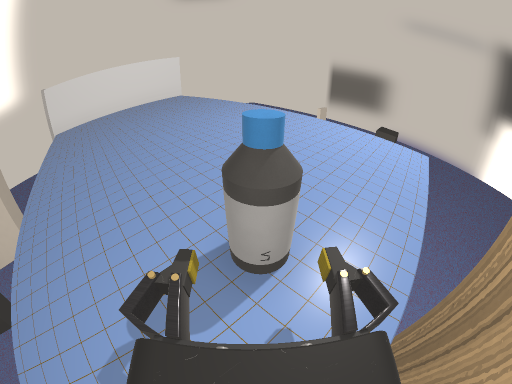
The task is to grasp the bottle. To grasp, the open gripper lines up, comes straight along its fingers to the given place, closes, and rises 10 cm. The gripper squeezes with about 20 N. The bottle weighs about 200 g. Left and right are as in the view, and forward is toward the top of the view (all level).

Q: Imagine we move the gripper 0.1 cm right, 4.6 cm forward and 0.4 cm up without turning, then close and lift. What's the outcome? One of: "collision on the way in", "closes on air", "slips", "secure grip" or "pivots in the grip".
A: secure grip

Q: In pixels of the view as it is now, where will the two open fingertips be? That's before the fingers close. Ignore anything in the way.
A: (209, 207) and (308, 207)

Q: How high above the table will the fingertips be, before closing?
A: 5.8 cm

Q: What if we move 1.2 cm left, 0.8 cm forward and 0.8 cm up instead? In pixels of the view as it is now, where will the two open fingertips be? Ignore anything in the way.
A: (180, 238) and (302, 238)

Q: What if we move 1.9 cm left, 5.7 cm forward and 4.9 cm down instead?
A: (199, 241) and (278, 241)

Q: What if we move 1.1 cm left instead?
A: (181, 255) and (303, 255)
